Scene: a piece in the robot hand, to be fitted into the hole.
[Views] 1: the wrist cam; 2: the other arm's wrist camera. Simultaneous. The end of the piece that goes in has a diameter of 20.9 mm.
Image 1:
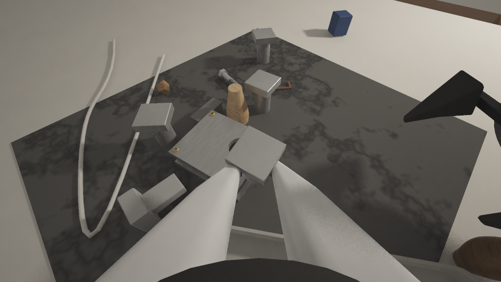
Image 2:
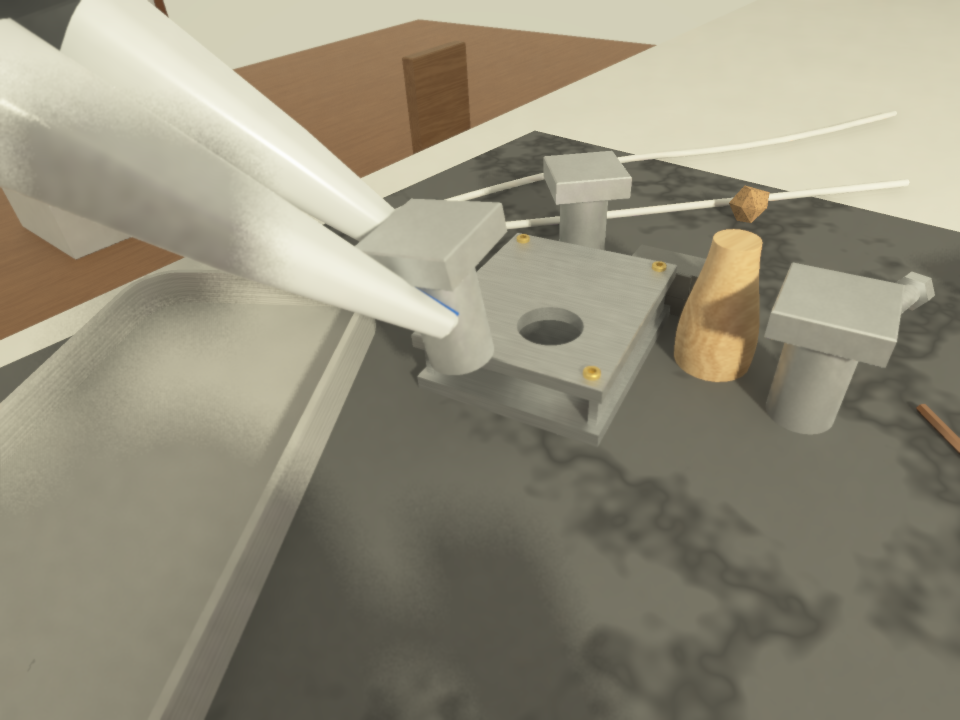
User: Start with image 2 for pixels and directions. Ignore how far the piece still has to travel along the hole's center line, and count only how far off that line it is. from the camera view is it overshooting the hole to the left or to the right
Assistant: to the left

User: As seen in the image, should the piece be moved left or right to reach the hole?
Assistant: Right

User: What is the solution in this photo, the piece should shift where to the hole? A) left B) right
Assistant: B

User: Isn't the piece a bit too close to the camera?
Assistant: Yes

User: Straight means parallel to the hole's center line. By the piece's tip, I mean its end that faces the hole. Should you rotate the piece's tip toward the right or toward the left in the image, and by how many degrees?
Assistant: Toward the left, 9°

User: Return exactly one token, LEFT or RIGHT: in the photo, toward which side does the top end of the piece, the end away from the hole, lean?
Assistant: LEFT
